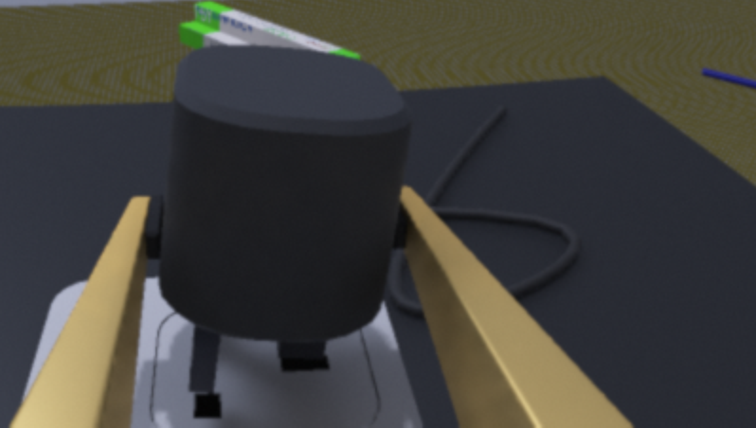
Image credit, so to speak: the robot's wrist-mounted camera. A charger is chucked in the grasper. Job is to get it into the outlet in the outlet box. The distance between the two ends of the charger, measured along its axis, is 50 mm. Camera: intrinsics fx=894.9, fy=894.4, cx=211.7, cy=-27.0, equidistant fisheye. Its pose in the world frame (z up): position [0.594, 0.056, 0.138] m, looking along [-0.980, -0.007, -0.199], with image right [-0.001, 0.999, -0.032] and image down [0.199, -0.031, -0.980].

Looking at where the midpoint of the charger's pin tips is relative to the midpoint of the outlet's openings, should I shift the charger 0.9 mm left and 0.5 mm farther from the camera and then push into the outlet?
No. That move goes the wrong way. Swing the charger's tail end 7° left and 3° closer to the camera, pivoting on its lower end. Move the charger 0.9 mm right and 0.5 mm farther from the camera. Then guide it straight in.
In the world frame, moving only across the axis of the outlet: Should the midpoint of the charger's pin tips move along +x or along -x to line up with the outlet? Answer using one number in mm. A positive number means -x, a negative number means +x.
+0.5
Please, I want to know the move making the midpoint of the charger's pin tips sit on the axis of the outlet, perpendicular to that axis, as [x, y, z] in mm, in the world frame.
[-0.5, 0.9, 0.0]
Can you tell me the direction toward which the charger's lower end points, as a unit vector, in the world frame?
[0.05, -0.12, -0.99]
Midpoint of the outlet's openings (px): (262, 365)
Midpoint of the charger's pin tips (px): (256, 352)
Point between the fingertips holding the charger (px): (271, 203)
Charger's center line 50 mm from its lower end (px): (290, 77)
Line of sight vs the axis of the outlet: 53°
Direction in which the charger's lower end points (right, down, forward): [-0.09, 0.99, 0.15]
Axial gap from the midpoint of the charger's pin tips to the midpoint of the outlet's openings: 3.4 mm
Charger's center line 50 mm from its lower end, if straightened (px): (252, 81)
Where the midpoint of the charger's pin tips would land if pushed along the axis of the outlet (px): (256, 367)
